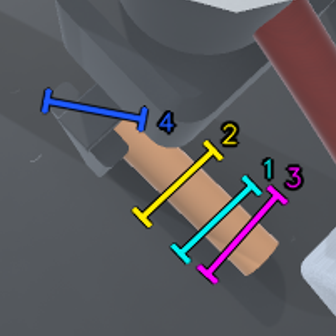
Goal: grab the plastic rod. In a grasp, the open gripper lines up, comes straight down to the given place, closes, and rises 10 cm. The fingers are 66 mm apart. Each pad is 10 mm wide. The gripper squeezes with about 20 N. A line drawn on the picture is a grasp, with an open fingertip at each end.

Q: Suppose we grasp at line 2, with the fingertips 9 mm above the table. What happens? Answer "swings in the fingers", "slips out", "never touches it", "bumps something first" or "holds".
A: holds
